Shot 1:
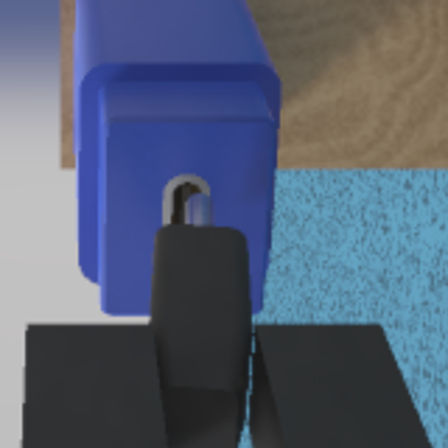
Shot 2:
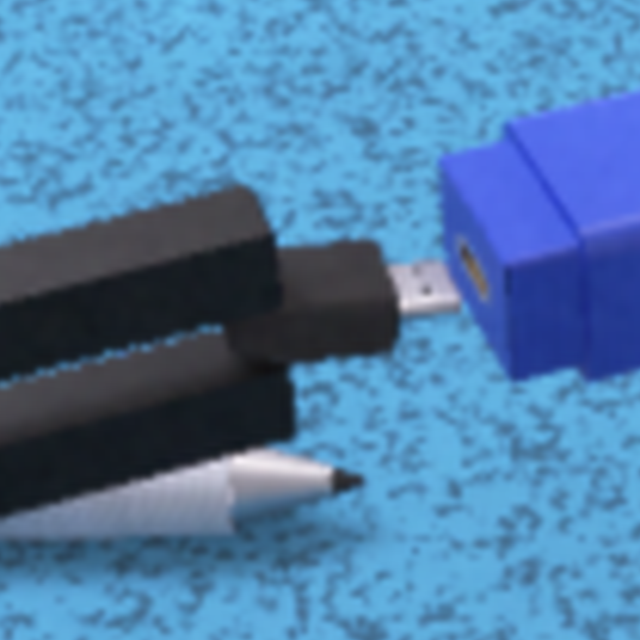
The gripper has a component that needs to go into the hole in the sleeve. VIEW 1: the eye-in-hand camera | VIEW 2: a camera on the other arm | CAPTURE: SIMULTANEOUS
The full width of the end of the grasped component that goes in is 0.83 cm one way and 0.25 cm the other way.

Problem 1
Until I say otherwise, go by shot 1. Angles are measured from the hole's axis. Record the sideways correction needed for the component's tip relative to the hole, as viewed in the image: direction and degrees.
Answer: Left, 7°
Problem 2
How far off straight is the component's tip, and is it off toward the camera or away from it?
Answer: 3°, toward the camera
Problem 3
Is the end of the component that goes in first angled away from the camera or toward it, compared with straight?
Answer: toward
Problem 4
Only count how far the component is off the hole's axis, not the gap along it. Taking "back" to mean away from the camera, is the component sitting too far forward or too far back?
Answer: too far forward
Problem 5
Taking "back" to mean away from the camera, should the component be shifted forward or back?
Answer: back
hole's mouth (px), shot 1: (185, 221)
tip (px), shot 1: (198, 229)
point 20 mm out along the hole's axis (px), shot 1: (213, 361)
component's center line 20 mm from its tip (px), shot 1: (198, 390)
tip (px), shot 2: (451, 287)
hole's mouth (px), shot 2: (473, 269)
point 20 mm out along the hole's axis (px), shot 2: (290, 315)
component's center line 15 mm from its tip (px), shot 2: (310, 302)
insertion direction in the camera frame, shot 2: [0.94, -0.27, 0.22]
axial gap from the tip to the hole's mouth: 2.8 mm
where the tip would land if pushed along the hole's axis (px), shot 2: (477, 281)
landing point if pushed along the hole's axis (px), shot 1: (195, 212)
